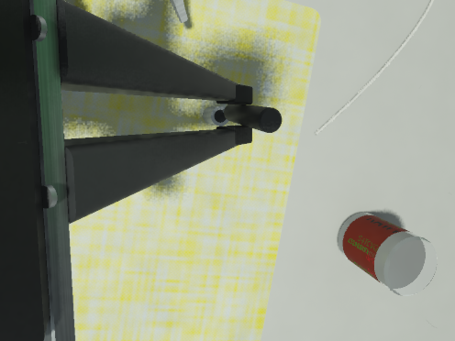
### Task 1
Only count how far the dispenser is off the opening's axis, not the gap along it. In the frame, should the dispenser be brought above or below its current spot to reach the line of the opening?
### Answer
Below
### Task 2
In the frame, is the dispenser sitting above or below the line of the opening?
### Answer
Above
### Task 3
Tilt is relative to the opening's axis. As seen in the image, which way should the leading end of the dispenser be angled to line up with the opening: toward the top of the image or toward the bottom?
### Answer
bottom
